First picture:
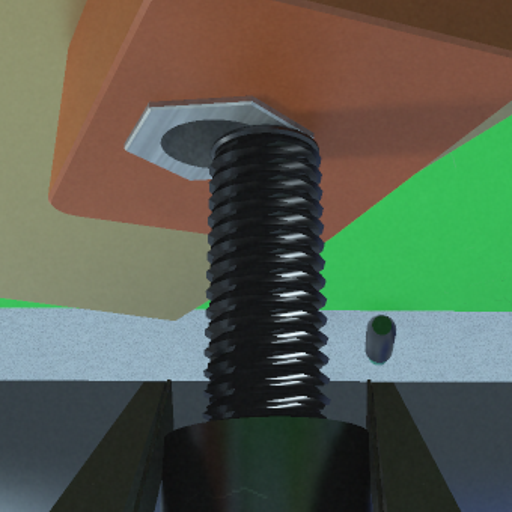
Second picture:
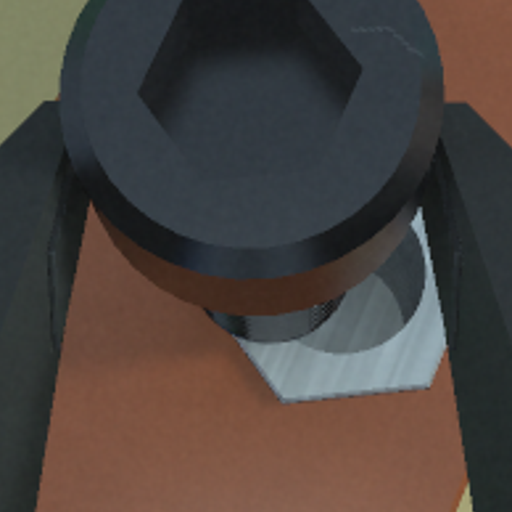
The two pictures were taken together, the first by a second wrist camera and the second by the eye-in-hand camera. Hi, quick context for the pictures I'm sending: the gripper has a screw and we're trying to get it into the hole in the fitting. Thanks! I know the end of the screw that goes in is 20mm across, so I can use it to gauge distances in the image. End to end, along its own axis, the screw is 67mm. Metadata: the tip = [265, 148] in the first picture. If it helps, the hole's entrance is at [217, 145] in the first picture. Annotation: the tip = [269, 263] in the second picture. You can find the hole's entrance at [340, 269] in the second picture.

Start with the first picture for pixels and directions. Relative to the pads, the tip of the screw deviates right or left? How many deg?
left, 2°
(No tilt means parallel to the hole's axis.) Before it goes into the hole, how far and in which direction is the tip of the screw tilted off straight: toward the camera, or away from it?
2° away from the camera
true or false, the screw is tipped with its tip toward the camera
false
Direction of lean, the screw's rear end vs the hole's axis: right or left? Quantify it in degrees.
right, 1°
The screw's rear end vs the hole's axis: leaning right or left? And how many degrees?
right, 1°
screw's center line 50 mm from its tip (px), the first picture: [266, 442]
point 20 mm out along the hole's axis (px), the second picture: [348, 223]
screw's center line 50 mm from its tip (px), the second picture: [256, 141]
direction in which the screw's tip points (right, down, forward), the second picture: [0.04, 0.29, 0.96]
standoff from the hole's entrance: 0 mm
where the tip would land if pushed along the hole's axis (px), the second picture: [269, 264]
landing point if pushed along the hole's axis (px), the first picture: [265, 146]
